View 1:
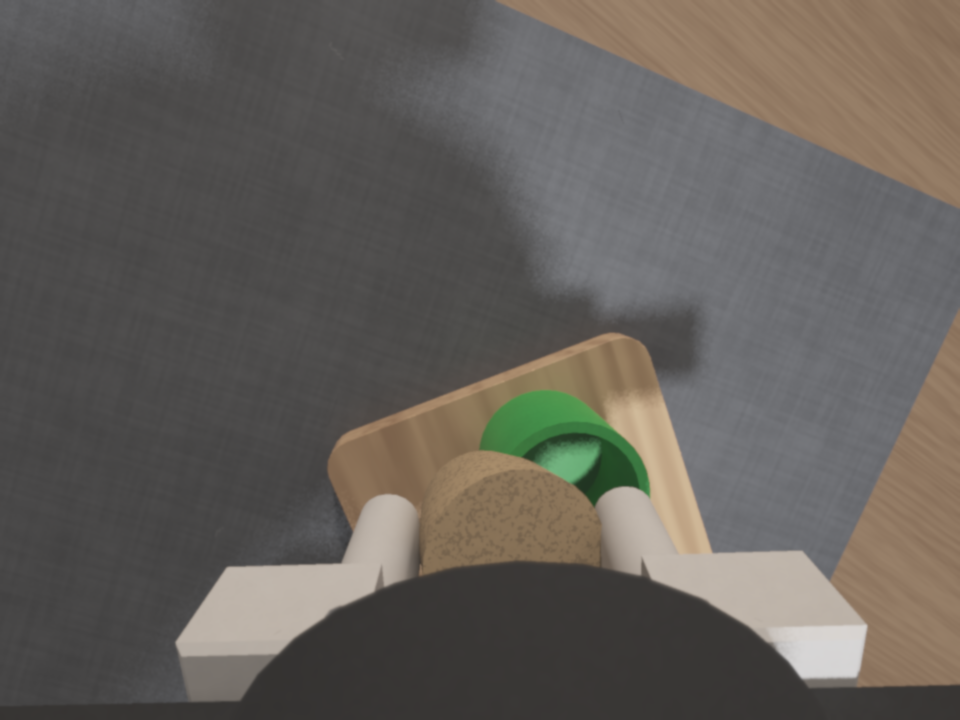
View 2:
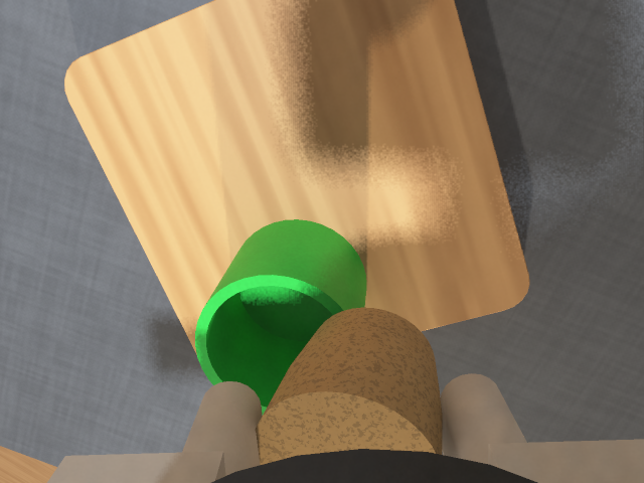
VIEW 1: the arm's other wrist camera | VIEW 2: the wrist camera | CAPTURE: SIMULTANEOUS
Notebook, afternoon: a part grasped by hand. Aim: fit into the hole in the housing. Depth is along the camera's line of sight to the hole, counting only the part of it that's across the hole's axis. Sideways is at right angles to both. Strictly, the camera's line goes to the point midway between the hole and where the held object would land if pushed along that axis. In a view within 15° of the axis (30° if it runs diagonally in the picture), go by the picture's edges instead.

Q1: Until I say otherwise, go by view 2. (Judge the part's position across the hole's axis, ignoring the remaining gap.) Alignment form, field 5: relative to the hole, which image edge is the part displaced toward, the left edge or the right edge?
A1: Right edge
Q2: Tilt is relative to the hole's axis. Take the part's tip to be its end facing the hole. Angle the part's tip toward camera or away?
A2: away
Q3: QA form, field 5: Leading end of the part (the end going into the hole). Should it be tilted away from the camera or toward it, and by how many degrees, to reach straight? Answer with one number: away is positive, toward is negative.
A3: 6°
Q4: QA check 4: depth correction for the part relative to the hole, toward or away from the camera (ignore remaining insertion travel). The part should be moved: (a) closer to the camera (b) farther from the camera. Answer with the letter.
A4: b
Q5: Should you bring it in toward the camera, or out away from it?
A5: Out away from it
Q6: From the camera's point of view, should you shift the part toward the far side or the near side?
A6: The far side
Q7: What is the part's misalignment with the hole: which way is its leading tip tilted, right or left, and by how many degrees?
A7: Right, 6 degrees
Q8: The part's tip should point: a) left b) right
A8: a
